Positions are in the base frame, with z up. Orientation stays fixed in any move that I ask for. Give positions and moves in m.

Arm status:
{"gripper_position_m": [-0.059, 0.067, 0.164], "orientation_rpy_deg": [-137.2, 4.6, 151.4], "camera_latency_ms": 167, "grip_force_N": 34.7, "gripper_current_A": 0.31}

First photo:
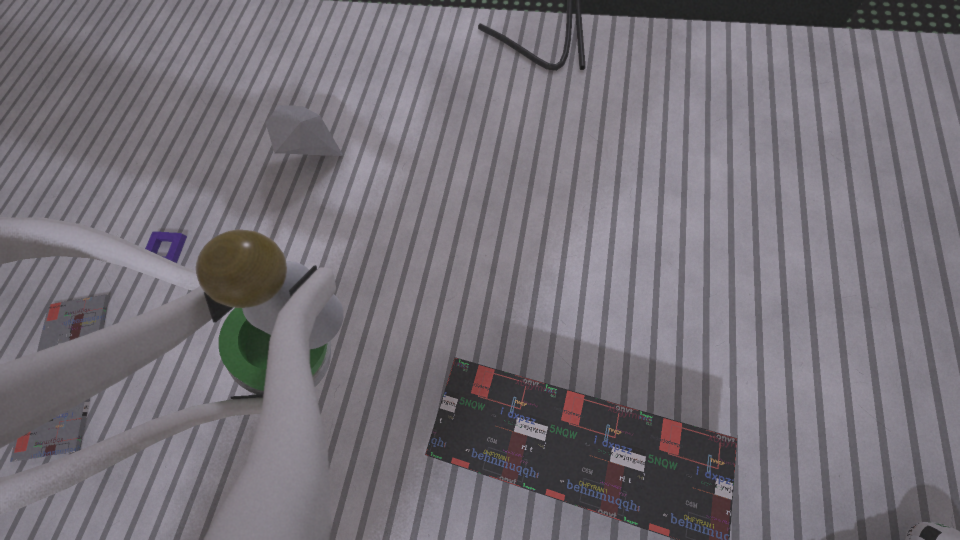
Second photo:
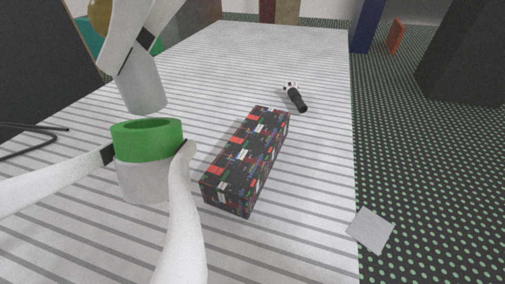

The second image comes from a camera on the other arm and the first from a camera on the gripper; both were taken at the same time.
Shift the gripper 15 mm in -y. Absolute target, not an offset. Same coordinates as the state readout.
[-0.059, 0.052, 0.164]

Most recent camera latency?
167 ms
